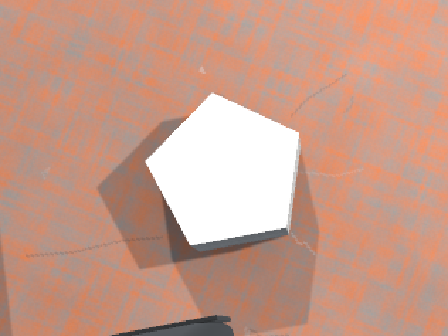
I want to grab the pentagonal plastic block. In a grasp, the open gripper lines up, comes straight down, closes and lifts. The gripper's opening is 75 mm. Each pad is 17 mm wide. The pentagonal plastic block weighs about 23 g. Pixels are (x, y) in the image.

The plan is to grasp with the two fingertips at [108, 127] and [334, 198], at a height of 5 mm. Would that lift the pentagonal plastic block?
Yes
